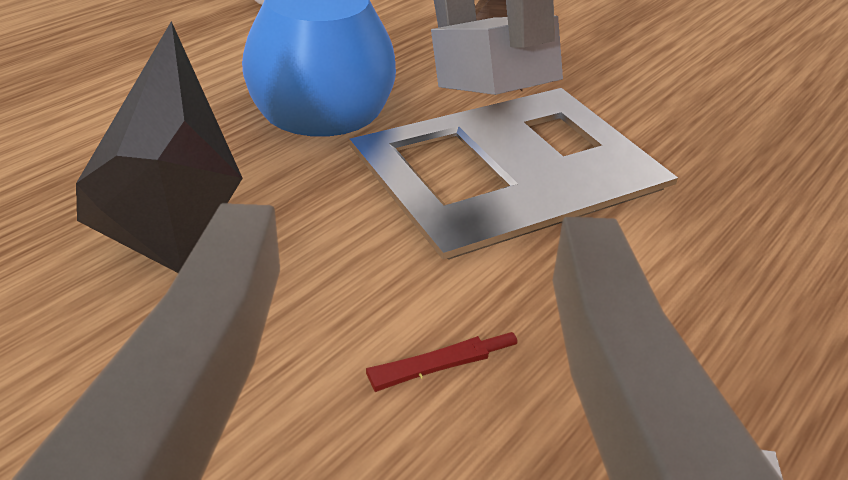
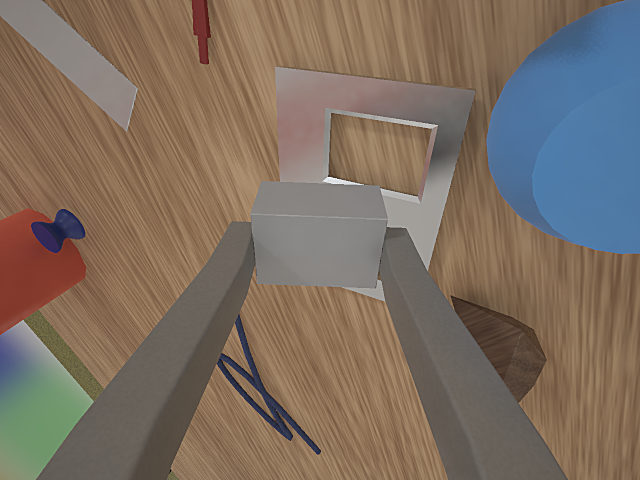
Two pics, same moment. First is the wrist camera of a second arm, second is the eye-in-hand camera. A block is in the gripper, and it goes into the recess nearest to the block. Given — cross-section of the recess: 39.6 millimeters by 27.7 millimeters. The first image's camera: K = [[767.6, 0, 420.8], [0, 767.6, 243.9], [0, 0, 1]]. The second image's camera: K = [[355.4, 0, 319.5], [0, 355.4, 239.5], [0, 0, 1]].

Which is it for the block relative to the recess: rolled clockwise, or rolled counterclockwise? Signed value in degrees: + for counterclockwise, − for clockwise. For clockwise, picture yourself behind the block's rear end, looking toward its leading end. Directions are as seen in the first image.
0
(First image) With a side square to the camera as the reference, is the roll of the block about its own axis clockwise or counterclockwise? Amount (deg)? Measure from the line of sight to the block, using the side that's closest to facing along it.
Counterclockwise, 31°
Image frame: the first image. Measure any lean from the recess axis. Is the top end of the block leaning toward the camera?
No
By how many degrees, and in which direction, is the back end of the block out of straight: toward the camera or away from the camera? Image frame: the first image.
20°, away from the camera
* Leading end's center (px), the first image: (498,83)
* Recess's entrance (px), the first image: (451,163)
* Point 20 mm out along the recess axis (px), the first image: (455,117)
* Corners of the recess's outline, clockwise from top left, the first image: (395,144), (456,129), (510,182), (445,201)
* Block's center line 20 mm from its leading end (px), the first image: (491,24)
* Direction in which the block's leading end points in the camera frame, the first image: [0.14, 0.93, 0.33]
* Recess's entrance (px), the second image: (373,156)
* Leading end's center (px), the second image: (319,217)
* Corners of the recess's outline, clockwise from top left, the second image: (329,113), (431,129), (416,198), (326,178)
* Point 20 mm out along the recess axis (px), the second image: (356,175)
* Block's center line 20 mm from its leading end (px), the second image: (317,252)
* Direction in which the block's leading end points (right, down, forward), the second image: [0.02, -0.58, 0.81]
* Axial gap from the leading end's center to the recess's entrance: 35 mm
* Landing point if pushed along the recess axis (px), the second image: (353,178)
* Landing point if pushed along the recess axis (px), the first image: (487,166)
